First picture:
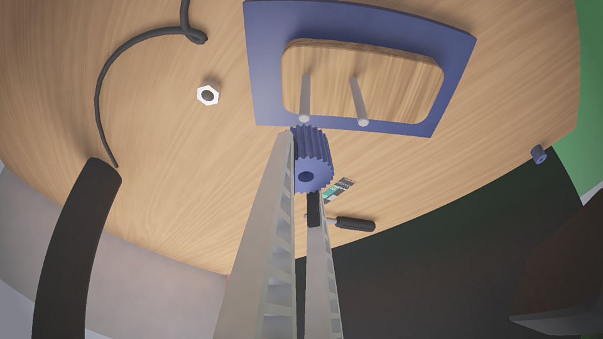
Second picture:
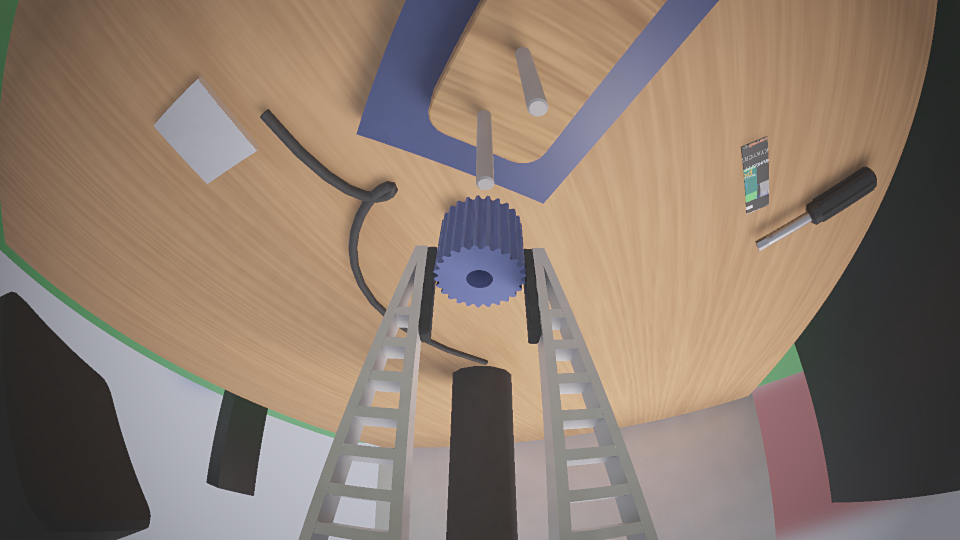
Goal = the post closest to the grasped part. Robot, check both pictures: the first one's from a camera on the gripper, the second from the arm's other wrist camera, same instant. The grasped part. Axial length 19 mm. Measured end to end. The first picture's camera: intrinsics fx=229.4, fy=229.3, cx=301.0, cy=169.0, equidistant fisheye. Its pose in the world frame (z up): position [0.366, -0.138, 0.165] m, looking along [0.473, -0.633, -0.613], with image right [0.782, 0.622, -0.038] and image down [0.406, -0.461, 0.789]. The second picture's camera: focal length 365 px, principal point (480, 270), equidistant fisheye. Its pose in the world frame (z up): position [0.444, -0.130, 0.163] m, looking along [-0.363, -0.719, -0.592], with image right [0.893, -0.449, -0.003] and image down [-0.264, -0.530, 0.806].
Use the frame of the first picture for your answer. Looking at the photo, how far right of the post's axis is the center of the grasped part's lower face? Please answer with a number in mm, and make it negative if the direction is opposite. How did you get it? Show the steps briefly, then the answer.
Leading end at (302, 144), post at (304, 118)
Gap along the axis ≈ 19.4 mm
Pushed straight on, it lands at (304, 117)
Its miss has a component of 0.1 px left
Scale that way ≈ 1.97 px/mm
Offset = 0.1 / 1.97 = 0.1 mm
=> -0.1
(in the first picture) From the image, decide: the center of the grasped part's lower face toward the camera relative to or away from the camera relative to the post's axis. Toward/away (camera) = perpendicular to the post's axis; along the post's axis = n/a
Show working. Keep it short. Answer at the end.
The first picture: leading end at (302, 144), post at (304, 118)
The second picture: leading end at (481, 228), post at (485, 184)
Let g be the gap along the axis, d the offset away from the first picture's camera, and s the offset to the right in the first picture
s ≈ -0.1 mm
In the first picture it looks 11.4 mm out along the axis: 0.64 g + 0.77 d = 11.4
In the second picture it looks -1.1 mm across the axis (right is positive): 0.89 d + 0.46 s = -1.1
Solving: g = 19.2 mm, d = -1.2 mm
=> toward
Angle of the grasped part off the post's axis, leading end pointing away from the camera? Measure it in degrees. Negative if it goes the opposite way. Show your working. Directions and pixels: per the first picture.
If it were straight, the grasped part would be seen about 46° from end-on
It's seen about 42° from end-on
Its tail end leans 46 - 42 = 4° toward the camera, so its leading end points away from the camera
=> +4
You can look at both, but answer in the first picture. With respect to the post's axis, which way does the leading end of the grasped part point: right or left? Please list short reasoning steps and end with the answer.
Leading end at (302, 144)
10 mm back along its center line: (304, 160)
If it were straight, that would be at (302, 161)
The difference has a component of 2.3 px right
At about 2.39 px/mm, that's 2.3 / 2.39 = 1.0 mm
Its tail end leans asin(1.0 / 10) = 6° that way, so its leading end points left
=> left
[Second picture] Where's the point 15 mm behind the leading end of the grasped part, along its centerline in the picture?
(480, 266)
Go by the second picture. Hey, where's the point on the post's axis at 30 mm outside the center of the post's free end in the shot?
(485, 258)
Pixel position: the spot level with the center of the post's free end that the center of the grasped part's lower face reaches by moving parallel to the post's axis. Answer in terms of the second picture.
(481, 183)
